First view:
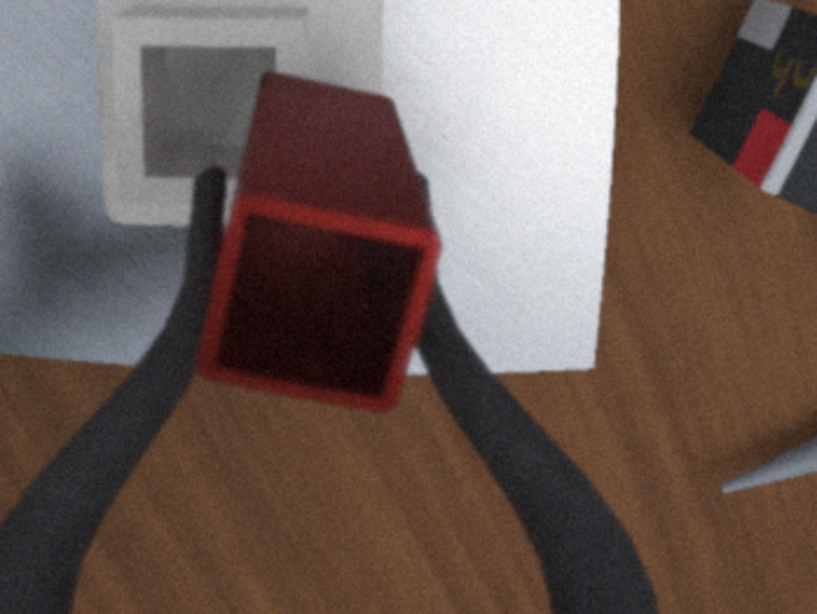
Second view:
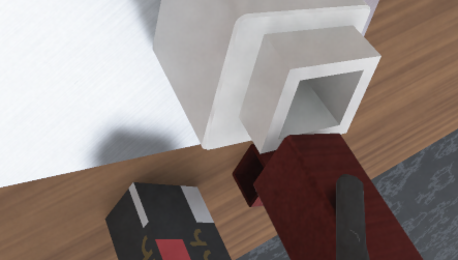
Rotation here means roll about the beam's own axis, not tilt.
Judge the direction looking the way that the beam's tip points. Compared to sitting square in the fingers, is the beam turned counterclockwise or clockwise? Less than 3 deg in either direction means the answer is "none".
Clockwise
